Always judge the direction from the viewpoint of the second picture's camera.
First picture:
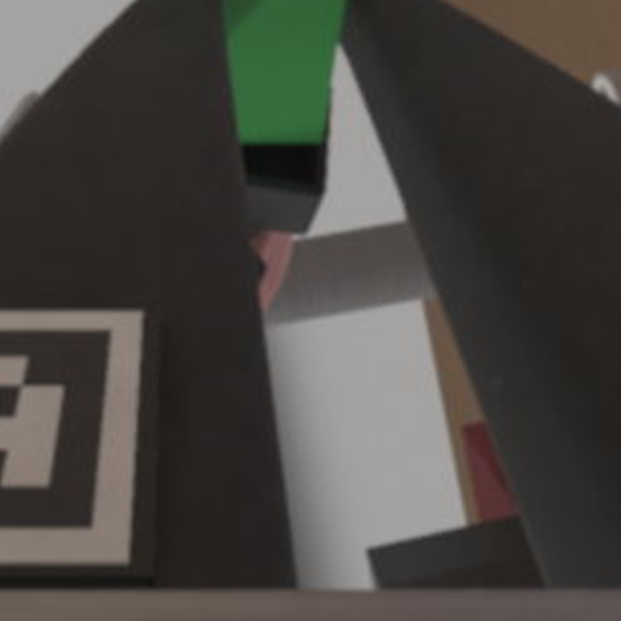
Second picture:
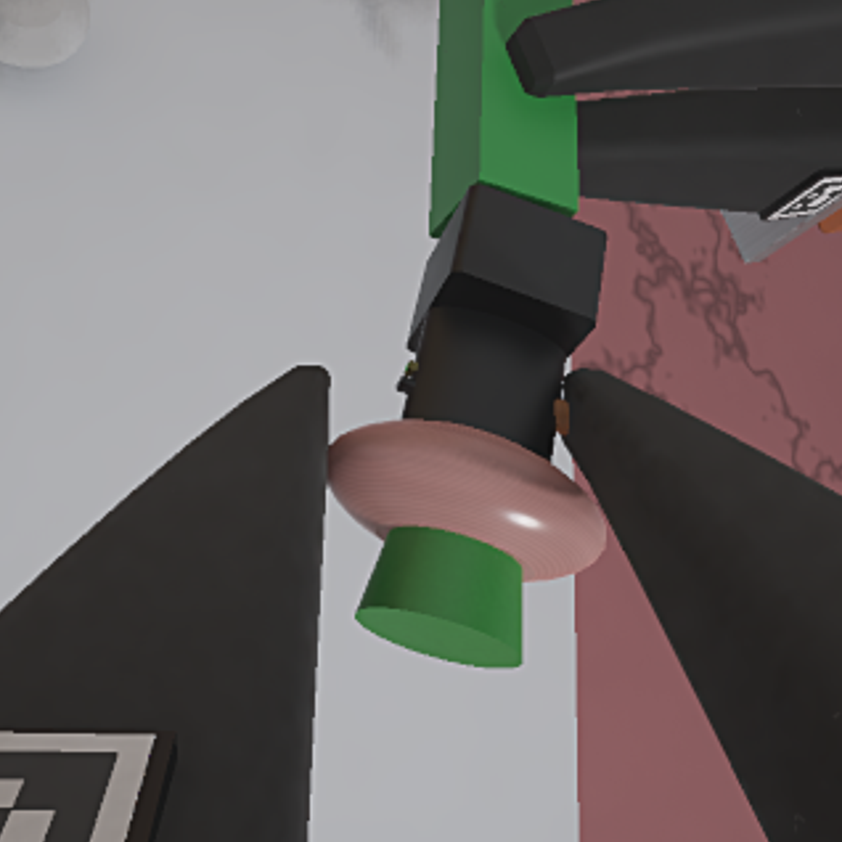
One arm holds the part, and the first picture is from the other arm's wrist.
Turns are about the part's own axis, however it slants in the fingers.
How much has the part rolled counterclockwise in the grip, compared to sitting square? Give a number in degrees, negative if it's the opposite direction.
-15
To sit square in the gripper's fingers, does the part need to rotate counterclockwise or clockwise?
Counterclockwise
